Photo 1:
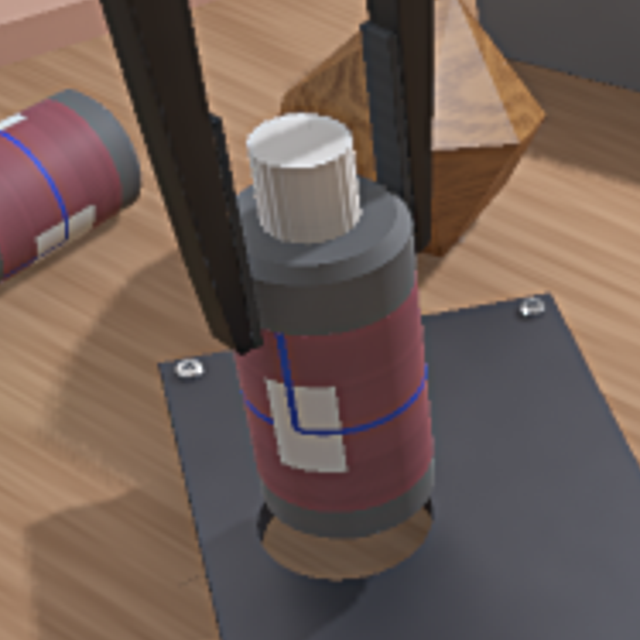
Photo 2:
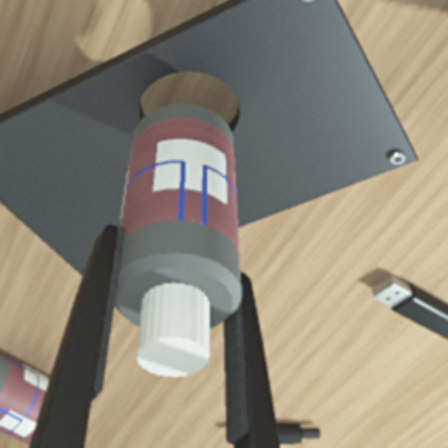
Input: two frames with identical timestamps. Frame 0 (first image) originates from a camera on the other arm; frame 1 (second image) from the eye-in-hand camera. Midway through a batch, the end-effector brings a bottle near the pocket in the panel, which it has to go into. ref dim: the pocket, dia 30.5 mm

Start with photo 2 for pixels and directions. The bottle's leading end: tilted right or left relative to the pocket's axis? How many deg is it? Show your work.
Leading end at (183, 138)
50 mm back along its center line: (176, 290)
If it were straight, that would be at (176, 290)
The difference has a component of 0.0 px left
At about 4.51 px/mm, that's 0.0 / 4.51 = 0.0 mm
Its rear end leans asin(0.0 / 50) = 0° that way
Answer: 0°
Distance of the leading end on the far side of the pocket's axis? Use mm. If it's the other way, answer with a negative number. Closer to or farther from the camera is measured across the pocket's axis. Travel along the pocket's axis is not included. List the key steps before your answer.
Photo 2: leading end at (183, 138), pocket at (189, 112)
Photo 1: leading end at (350, 488), pocket at (345, 517)
Let g be the gap along the axis, d the offset away from photo 2's camera, and s the offset to the right in photo 2
s ≈ -1.5 mm
In photo 2 it looks 7.5 mm out along the axis: 0.64 g + 0.77 d + 0.01 s = 7.5
In photo 1 it looks 4.8 mm out along the axis: 0.73 g - 0.3 d + 0.61 s = 4.8
Solving: g = 8.8 mm, d = 2.4 mm
Answer: 2.4
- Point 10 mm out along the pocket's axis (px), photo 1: (339, 474)
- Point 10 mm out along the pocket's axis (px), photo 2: (188, 134)
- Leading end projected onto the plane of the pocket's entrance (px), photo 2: (184, 118)
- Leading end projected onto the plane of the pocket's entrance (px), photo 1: (355, 525)
